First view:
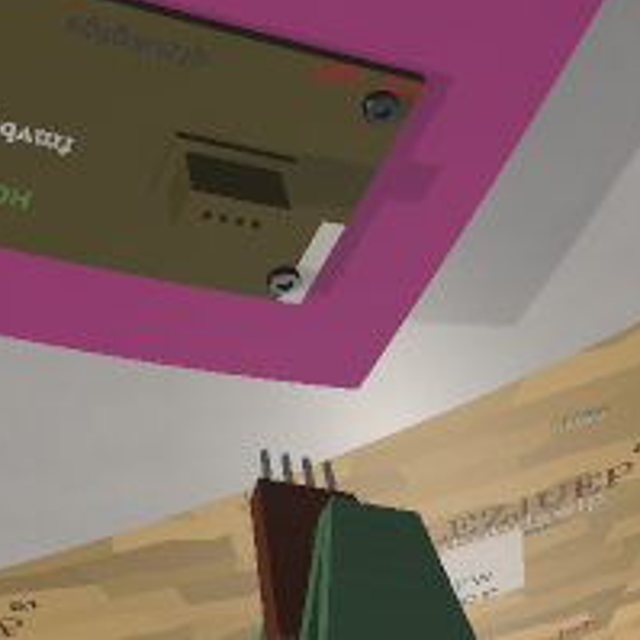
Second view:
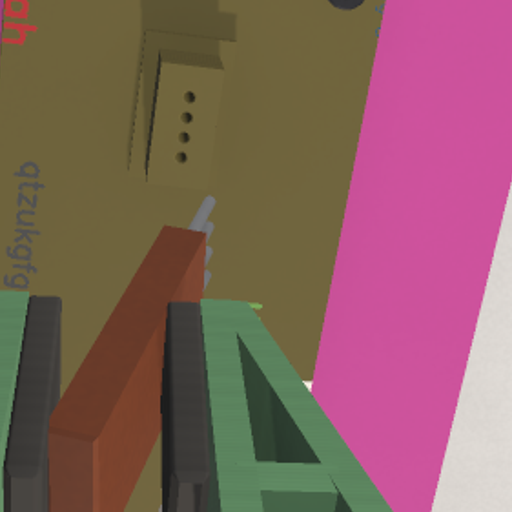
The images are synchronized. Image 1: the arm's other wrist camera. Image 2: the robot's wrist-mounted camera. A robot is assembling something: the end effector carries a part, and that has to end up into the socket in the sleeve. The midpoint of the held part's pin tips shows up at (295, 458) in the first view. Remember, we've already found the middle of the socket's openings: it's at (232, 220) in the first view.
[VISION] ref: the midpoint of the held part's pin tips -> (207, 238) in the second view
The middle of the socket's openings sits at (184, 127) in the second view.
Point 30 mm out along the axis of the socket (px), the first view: (269, 379)
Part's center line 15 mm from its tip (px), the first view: (309, 534)
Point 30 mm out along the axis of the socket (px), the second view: (198, 204)
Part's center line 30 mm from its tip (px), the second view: (93, 457)
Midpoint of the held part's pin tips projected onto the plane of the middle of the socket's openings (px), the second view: (185, 120)
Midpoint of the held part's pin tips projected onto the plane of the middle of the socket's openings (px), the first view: (238, 221)
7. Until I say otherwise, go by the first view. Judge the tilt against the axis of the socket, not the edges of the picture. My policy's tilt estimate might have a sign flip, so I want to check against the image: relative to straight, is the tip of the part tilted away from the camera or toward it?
The tip is tilted away from the camera.
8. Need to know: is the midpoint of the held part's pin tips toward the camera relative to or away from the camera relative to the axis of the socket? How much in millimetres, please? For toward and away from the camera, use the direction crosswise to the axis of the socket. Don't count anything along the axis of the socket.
Away, 0.5 mm
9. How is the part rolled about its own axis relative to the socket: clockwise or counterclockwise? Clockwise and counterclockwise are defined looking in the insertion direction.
Counterclockwise
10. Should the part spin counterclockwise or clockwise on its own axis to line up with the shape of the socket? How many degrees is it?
Clockwise, 4°
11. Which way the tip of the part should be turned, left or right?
It should be turned to the left.
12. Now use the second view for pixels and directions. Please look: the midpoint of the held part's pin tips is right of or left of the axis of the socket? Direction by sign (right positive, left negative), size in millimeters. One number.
0.1
